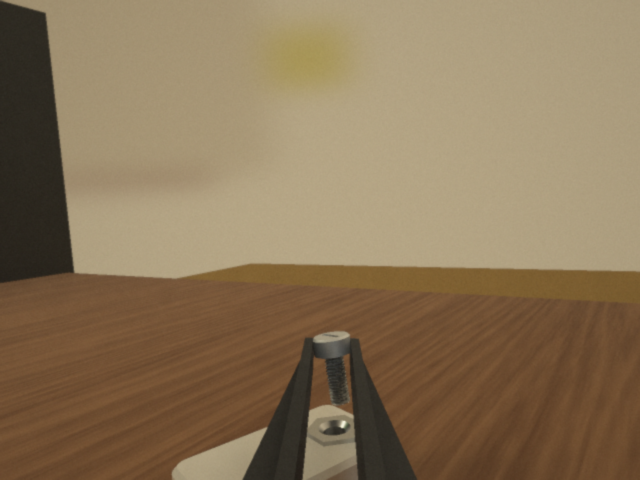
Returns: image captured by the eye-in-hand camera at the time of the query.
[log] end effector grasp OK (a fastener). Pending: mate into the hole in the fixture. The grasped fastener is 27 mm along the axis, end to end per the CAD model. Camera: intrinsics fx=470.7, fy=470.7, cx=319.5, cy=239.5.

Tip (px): (340, 402)
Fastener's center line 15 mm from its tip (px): (334, 364)
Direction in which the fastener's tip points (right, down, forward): [0.15, 0.99, 0.00]
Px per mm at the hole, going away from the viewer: 1.2
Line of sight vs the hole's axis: 64 degrees
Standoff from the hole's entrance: 11.2 mm
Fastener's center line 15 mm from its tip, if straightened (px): (338, 365)
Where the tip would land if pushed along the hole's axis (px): (342, 429)

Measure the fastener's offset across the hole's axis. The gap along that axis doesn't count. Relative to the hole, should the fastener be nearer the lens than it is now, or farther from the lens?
Farther

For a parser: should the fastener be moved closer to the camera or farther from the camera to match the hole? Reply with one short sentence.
It should be moved farther from the camera.

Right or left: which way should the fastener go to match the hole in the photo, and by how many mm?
Left, 3.2 mm

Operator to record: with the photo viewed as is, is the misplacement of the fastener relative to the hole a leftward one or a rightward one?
Rightward

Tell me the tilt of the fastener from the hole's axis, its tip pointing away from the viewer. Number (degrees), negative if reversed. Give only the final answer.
-4

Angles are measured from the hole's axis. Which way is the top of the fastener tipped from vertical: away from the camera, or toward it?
away

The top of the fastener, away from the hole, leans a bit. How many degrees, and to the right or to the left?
5° to the left

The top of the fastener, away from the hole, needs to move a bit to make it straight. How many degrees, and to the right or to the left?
5° to the right
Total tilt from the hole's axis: 6 degrees
